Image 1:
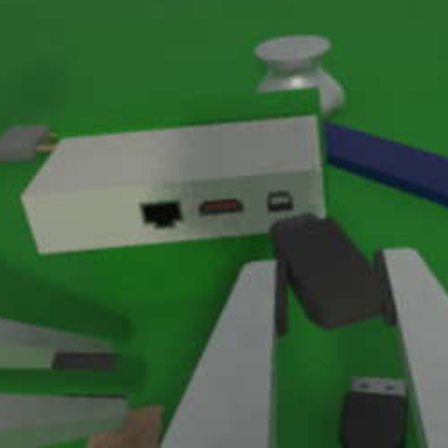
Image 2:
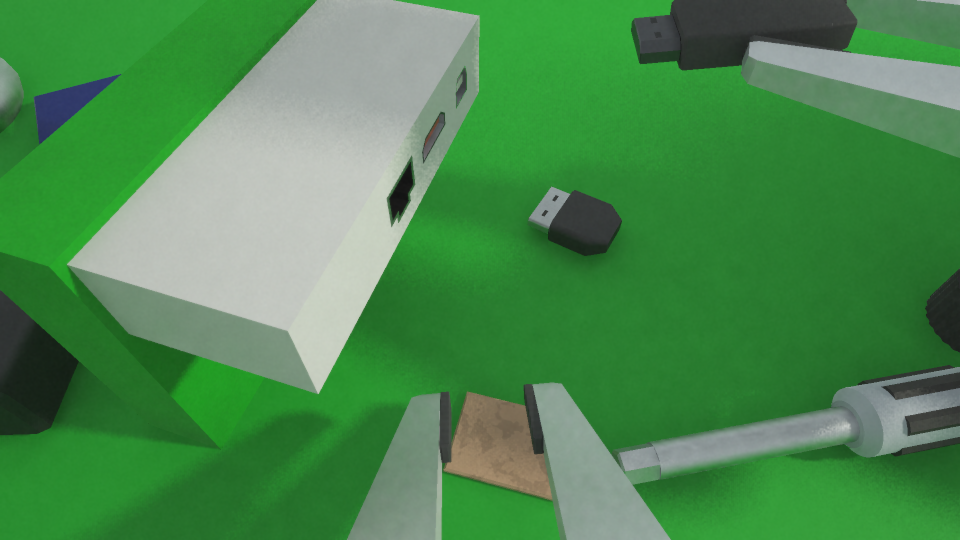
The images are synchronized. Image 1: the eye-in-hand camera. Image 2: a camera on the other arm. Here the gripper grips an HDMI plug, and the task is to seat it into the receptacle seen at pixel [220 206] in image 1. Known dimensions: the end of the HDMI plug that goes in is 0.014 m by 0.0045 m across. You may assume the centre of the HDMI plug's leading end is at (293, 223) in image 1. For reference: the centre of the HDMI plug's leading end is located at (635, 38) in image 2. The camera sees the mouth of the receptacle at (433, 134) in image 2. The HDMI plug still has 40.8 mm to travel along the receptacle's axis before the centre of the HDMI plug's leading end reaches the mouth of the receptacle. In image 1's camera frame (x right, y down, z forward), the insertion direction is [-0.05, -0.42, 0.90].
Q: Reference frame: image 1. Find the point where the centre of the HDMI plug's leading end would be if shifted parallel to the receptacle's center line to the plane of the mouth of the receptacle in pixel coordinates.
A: (292, 154)
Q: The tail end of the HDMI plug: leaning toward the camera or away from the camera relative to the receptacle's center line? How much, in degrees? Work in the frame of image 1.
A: toward, 10 degrees
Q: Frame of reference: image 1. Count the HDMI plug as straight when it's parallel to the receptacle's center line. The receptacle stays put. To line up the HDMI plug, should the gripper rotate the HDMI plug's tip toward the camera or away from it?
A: Rotate the tip 10° toward the camera.
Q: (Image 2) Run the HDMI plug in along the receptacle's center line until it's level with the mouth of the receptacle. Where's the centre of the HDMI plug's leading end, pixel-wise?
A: (468, 8)
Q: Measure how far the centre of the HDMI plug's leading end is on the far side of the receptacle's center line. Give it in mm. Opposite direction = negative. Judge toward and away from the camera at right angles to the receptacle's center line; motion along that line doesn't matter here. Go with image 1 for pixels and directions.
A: -23
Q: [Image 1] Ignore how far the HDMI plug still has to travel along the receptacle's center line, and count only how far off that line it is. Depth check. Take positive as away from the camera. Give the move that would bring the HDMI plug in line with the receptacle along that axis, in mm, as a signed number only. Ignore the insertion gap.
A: +23
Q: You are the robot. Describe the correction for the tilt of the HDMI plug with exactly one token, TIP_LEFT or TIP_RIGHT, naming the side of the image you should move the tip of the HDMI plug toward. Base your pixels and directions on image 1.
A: TIP_RIGHT
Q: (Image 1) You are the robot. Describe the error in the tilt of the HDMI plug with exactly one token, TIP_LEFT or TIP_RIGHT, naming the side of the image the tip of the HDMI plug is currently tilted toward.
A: TIP_LEFT
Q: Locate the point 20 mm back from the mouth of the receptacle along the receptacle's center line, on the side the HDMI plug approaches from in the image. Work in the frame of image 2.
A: (513, 151)
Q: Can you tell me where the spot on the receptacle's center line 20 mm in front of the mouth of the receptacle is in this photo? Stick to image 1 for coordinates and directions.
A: (214, 241)
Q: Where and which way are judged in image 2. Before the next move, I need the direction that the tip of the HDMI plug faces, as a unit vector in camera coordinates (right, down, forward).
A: [-0.99, 0.05, 0.10]
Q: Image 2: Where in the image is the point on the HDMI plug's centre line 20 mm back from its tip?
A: (725, 30)
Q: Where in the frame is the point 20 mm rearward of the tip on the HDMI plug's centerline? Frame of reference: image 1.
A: (316, 256)
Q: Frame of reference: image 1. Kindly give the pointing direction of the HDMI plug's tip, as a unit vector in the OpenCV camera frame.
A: [-0.32, -0.27, 0.91]
